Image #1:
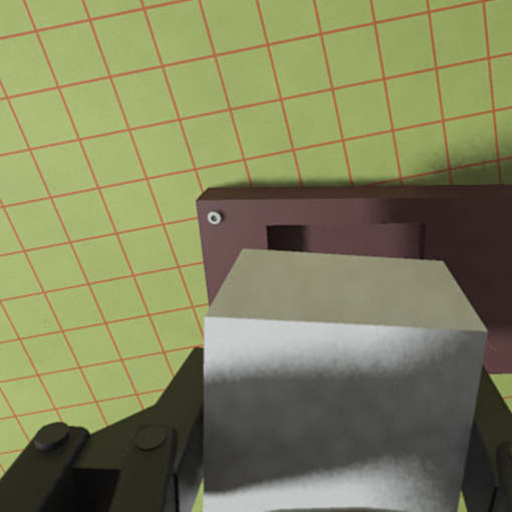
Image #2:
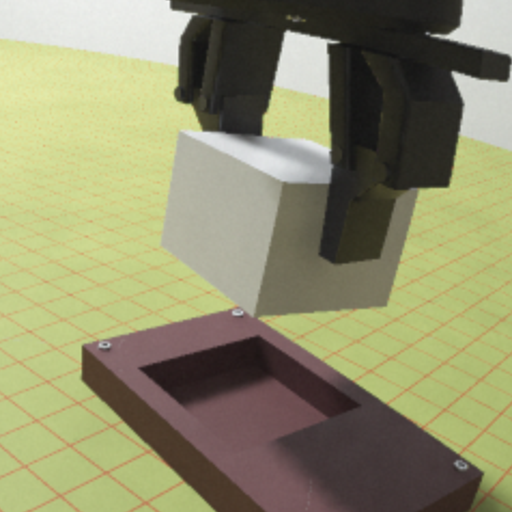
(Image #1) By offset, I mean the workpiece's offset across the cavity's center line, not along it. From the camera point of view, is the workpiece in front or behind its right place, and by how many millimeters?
In front, 5 mm
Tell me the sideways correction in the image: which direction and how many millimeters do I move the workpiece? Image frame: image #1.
Right, 3 mm
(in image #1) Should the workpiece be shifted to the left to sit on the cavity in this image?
No
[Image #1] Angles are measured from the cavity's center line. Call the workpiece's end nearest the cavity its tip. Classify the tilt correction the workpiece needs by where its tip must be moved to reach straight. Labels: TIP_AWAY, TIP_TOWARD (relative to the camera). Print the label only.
TIP_TOWARD
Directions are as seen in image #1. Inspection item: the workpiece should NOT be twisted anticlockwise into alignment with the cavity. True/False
False
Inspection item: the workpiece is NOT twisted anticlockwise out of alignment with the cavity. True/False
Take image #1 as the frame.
True
